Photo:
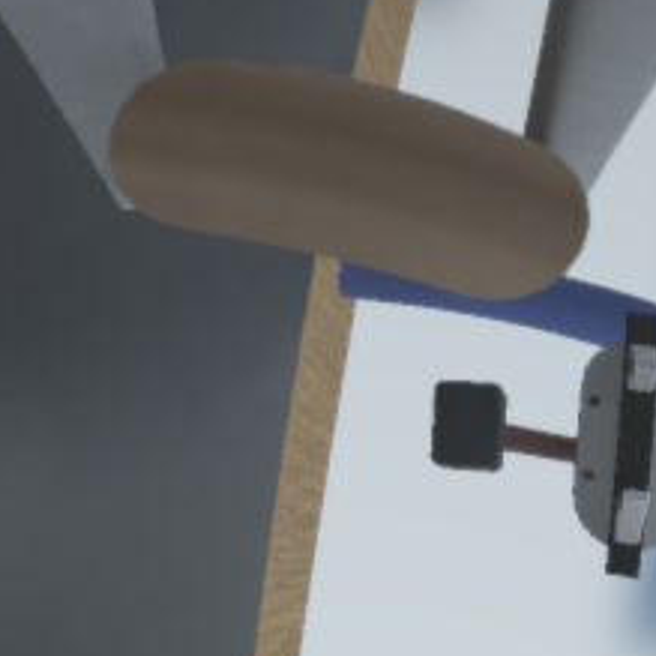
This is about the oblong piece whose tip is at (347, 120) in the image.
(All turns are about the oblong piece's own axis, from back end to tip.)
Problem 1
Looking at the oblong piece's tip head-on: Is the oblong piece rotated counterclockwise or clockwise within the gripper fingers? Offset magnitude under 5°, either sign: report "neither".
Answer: counterclockwise
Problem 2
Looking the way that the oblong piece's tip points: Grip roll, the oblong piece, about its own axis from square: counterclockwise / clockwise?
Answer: clockwise
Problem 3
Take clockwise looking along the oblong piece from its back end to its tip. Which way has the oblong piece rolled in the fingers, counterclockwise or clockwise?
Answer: clockwise
